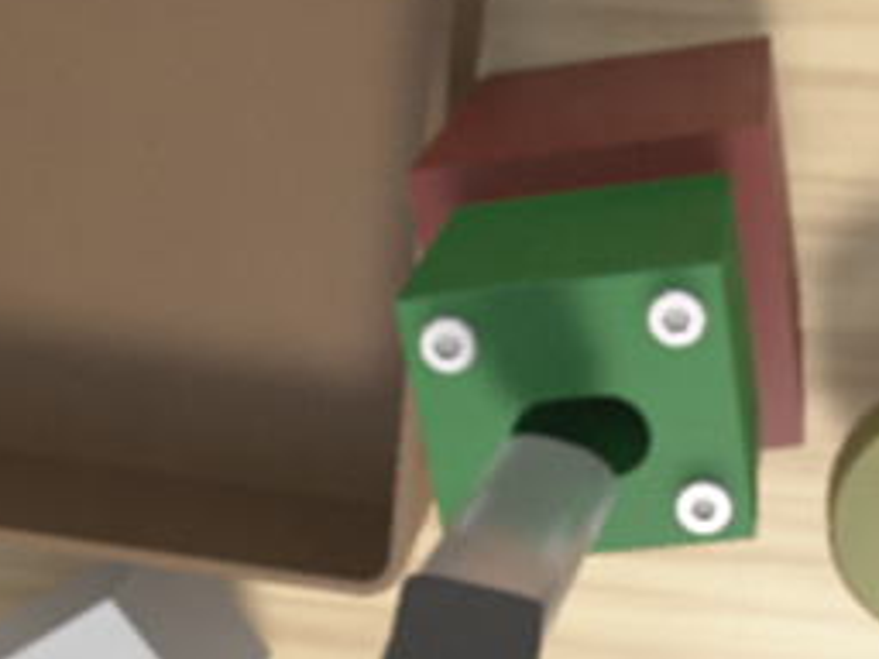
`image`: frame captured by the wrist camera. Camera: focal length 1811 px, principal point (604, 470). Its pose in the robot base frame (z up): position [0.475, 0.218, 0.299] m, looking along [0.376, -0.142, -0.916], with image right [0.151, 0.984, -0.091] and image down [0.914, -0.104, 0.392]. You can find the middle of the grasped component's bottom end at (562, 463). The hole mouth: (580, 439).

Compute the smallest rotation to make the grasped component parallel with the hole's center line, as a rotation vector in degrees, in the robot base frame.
[-6, 0, 0]

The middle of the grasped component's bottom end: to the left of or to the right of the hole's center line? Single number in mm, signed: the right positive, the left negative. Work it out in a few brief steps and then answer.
Leading end at (562, 463), hole at (580, 439)
Gap along the axis ≈ 5.3 mm
Pushed straight in, it lands at (567, 445)
Its miss has a component of 10.9 px to the left
Scale that way ≈ 8.72 px/mm
Offset = 10.9 / 8.72 = 1.2 mm
Answer: -1.2

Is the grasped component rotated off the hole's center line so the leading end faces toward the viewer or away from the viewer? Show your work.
Leading end at (562, 463)
20 mm back along its center line: (518, 540)
If it were straight, that would be at (540, 539)
The difference has a component of 7.5 px away from the viewer
At about 8.77 px/mm, that's 7.5 / 8.77 = 0.9 mm
Its rear end leans asin(0.9 / 20) = 3° that way, so its leading end points toward the viewer
Answer: Toward

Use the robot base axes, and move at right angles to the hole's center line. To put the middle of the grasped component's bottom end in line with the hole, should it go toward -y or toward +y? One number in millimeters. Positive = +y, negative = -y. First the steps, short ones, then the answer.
Move to the right ≈ 1.2 mm, along [0.40, 0.92, 0.00]
Move away from the viewer ≈ -1.1 mm, along [0.92, -0.40, 0.00]
y: 1.2 × 0.92 + -1.1 × -0.4 = 1.5 mm
Answer: 1.5

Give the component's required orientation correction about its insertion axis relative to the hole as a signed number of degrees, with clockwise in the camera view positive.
-24°
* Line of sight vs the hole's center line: 23°
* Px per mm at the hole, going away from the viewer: 8.0
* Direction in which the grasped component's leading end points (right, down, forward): [0.20, -0.40, 0.89]
